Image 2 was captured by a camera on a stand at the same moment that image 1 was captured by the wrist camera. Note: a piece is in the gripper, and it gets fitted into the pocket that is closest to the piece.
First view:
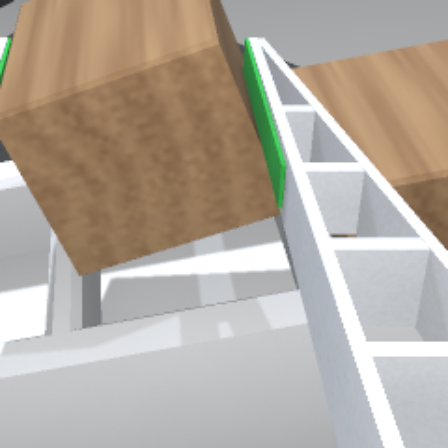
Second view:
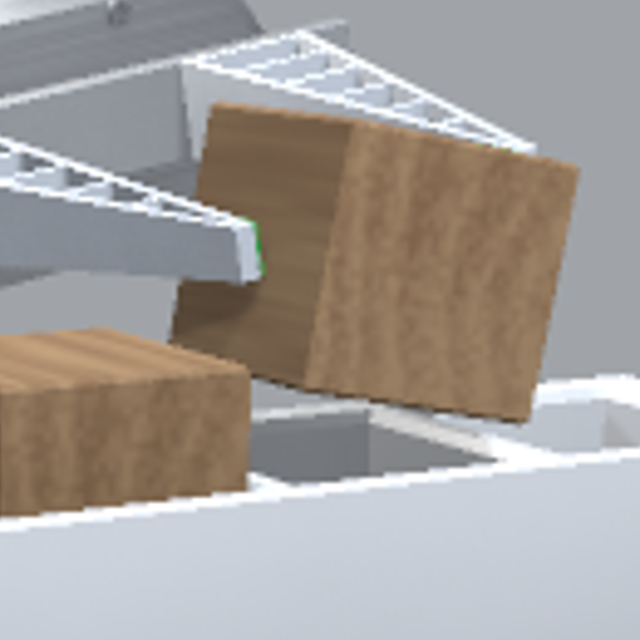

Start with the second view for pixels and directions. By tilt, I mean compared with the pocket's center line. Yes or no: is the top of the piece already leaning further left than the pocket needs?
no
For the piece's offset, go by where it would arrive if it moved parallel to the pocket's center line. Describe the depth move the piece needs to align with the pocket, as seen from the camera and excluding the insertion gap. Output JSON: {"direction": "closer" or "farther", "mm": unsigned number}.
{"direction": "farther", "mm": 3}
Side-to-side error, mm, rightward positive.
1 mm
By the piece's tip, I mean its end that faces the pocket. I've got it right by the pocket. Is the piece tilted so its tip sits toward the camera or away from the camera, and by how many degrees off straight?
Tip toward the camera, 7°
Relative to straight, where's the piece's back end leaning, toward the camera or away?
It's leaning away from the camera.
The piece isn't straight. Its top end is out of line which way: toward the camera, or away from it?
away
